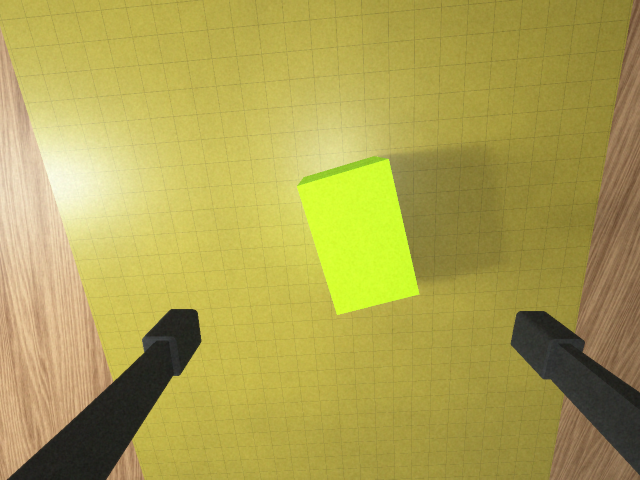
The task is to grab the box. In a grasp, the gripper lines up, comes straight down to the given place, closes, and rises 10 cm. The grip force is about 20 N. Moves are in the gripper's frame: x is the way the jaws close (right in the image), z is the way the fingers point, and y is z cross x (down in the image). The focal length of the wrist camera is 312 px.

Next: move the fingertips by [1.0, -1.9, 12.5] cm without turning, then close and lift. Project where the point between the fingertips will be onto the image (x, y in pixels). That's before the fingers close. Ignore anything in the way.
[353, 207]

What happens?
It's held firmly, and lifts cleanly.

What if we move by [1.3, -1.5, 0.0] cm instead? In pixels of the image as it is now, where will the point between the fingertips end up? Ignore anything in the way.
[395, 289]

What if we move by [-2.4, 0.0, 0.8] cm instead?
[288, 314]

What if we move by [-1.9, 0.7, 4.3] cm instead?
[308, 289]

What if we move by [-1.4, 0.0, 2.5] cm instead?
[315, 294]
